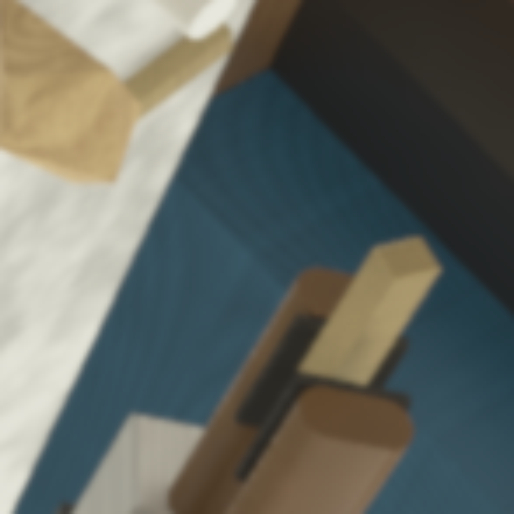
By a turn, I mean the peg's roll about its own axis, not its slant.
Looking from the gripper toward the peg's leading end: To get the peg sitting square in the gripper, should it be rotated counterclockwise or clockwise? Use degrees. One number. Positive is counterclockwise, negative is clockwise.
29
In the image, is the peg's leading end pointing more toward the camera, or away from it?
toward
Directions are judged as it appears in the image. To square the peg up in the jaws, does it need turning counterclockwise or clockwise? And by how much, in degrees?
29 deg clockwise
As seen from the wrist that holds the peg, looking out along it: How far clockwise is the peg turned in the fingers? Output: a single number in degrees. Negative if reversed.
29
